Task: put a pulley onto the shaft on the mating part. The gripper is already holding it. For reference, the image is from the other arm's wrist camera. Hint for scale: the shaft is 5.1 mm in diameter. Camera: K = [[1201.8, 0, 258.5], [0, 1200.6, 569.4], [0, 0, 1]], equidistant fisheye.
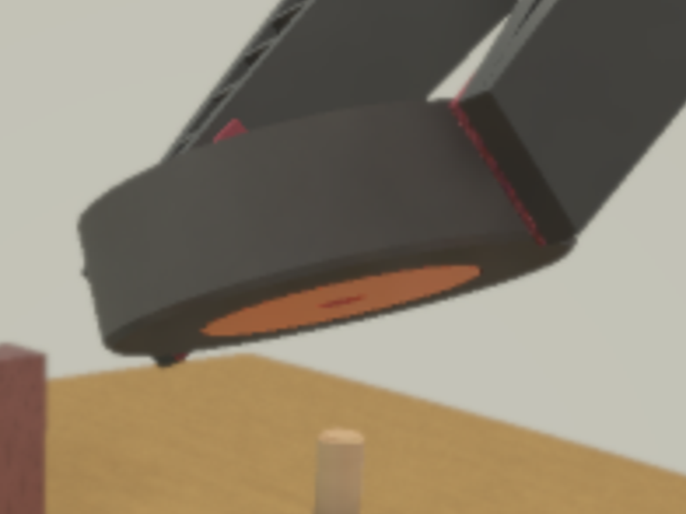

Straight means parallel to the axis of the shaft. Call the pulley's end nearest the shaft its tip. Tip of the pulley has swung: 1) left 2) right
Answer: 2
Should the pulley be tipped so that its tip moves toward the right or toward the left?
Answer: Its tip should move toward the left.
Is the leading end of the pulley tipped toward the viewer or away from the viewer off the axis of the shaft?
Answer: Toward
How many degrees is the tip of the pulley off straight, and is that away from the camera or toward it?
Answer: 14.8°, toward the camera
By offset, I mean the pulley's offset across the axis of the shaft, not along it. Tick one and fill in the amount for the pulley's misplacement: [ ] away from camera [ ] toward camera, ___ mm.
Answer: Away from camera, 3 mm
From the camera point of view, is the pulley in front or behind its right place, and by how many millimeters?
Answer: Behind, 3 mm
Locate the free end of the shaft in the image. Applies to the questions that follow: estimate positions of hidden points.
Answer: (341, 433)
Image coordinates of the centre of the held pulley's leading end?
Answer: (342, 302)
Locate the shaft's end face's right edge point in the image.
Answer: (359, 434)
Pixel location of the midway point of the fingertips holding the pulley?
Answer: (294, 252)
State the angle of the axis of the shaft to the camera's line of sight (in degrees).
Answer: 75.9
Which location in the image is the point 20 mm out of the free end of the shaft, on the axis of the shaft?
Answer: (351, 249)
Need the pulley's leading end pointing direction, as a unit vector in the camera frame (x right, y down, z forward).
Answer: [0.22, 0.97, 0.09]
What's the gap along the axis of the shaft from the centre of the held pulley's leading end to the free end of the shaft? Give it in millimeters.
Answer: 14 mm
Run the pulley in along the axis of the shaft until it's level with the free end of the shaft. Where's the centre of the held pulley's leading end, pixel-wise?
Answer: (335, 427)
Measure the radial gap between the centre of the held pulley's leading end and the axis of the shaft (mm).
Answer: 3
